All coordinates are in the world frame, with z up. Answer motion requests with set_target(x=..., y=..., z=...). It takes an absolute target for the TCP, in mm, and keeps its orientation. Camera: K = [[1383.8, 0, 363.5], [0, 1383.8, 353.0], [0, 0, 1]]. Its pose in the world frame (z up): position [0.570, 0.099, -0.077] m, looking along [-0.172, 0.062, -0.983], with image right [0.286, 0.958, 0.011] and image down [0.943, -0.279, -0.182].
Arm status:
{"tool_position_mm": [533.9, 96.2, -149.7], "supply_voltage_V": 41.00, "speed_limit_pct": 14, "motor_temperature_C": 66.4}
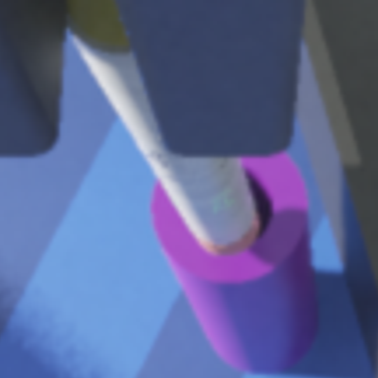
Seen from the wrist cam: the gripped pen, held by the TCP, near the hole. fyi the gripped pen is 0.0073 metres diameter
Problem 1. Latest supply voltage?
41.00 V
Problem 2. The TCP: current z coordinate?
-149.7 mm
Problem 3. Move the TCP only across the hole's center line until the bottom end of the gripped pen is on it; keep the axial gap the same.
set_target(x=531.0, y=97.1, z=-149.7)
